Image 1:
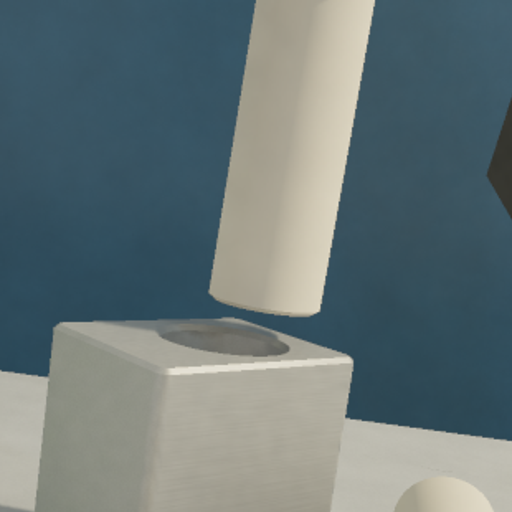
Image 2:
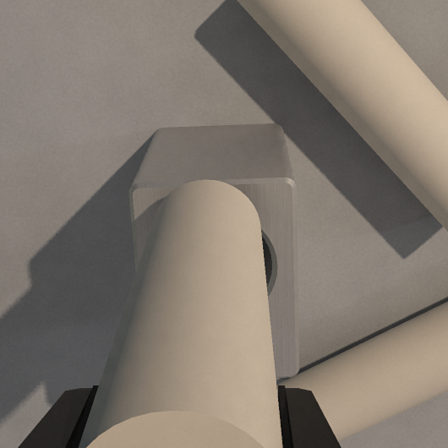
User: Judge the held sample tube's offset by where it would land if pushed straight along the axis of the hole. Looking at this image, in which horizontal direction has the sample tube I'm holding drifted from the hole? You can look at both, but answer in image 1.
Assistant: To the right.
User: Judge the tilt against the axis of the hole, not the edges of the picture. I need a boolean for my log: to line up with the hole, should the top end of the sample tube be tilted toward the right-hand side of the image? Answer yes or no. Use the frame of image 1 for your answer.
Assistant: no
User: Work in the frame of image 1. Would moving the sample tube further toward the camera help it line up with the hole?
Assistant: Yes
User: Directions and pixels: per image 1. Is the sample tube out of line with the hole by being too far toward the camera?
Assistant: No
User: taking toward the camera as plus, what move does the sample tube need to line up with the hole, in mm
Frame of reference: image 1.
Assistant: +10 mm
